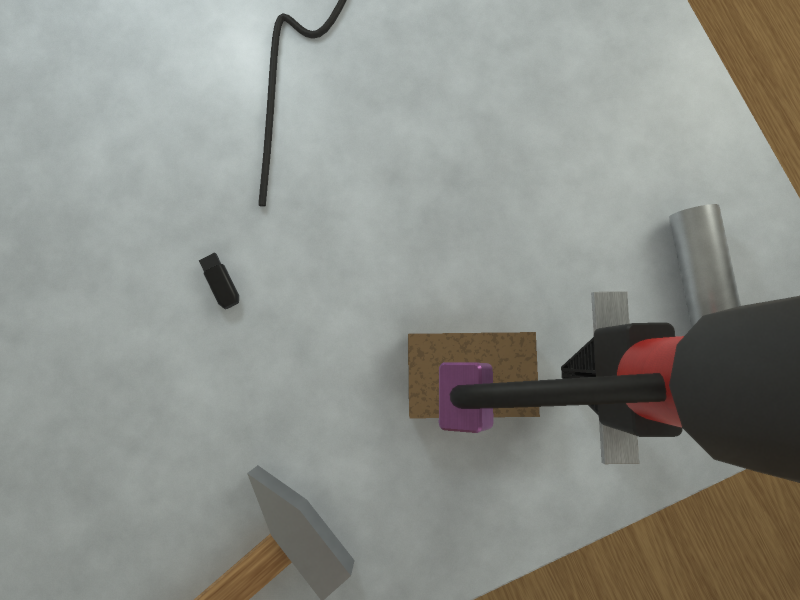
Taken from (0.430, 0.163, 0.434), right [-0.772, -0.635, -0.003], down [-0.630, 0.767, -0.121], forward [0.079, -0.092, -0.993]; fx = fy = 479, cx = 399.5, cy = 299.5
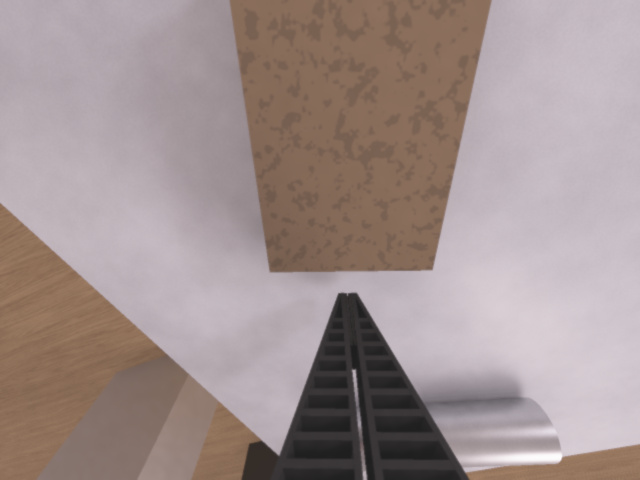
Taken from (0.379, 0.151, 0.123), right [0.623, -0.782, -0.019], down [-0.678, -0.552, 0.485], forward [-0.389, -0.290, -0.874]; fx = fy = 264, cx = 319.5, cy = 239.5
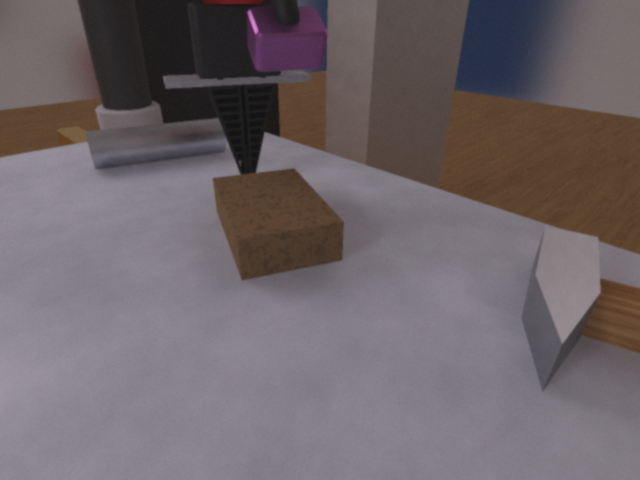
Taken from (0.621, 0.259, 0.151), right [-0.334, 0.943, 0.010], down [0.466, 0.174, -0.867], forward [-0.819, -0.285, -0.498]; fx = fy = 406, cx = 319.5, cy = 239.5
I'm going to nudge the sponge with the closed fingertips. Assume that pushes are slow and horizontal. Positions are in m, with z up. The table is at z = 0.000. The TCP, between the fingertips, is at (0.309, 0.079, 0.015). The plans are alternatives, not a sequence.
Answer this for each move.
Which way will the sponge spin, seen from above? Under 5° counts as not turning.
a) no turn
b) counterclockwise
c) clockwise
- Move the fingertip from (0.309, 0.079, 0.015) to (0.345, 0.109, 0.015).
a
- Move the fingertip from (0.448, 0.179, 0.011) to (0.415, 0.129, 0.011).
c
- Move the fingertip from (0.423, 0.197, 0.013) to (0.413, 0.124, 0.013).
c
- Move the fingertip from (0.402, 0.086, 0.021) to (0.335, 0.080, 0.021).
c
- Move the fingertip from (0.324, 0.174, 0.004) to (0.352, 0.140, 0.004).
b
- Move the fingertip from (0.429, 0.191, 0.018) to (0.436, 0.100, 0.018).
c
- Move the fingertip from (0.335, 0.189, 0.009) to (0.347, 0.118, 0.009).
b
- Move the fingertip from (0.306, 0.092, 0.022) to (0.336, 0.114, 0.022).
a
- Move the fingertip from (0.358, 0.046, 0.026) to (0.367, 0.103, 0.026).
c
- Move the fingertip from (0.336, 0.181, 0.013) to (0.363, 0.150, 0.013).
a
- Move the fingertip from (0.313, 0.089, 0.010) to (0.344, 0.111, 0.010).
a
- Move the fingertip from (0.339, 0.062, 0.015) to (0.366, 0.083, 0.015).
b
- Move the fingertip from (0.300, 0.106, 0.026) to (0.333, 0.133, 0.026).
c
